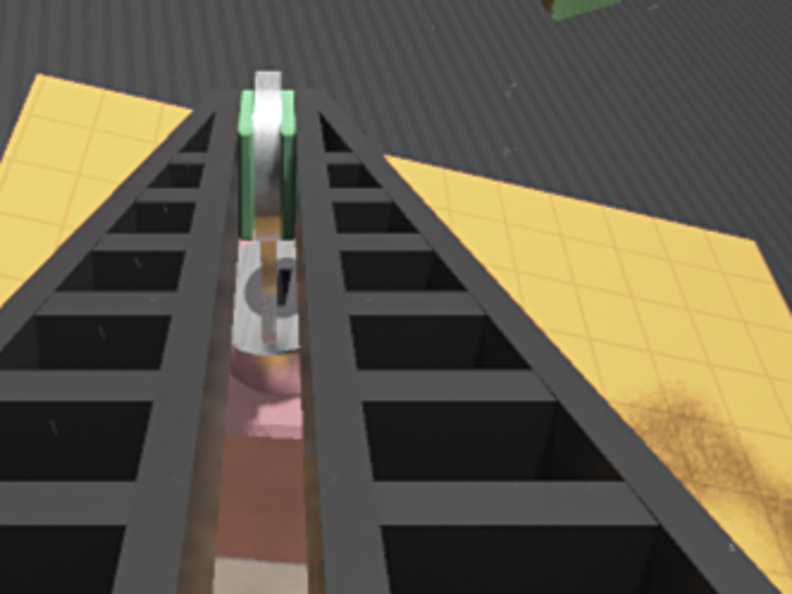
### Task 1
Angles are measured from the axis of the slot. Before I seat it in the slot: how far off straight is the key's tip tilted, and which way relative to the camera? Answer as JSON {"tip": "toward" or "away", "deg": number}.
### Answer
{"tip": "away", "deg": 5}
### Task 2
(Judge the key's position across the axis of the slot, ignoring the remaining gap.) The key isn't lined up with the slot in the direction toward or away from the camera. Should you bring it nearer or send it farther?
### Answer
Farther
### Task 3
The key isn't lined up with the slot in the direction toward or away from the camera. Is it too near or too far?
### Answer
Too near
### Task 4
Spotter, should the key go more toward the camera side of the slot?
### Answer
No
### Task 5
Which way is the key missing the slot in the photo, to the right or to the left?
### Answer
It's missing it to the left.
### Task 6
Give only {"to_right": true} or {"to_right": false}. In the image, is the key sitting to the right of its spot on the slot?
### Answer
{"to_right": false}
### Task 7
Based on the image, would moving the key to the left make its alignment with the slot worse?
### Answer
Yes
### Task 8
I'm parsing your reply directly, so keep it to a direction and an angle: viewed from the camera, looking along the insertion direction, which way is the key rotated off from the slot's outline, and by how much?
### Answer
counterclockwise 10°
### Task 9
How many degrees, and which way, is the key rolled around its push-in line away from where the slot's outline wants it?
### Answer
10° counterclockwise.
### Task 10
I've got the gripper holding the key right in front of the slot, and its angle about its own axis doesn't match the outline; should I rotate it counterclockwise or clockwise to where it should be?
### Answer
Rotate it 10° clockwise.
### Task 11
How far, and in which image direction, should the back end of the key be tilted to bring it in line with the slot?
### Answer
10° to the left
